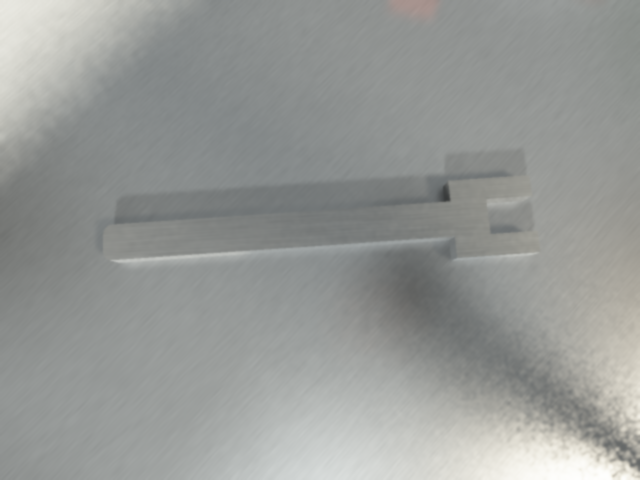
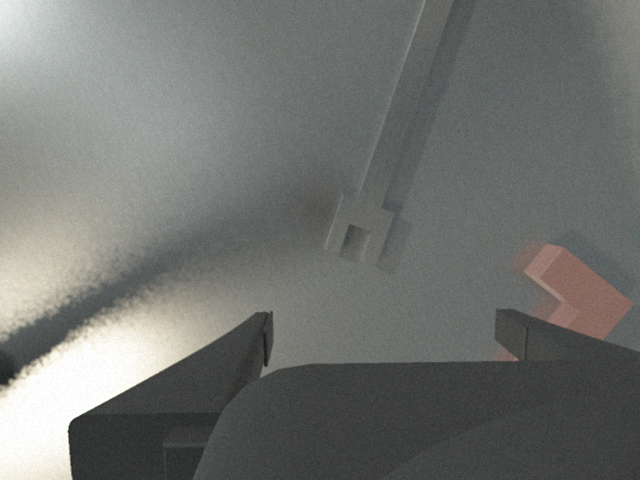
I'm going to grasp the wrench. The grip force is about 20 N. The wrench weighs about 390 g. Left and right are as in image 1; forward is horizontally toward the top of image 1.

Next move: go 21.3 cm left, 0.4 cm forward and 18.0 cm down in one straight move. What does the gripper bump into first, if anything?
The table
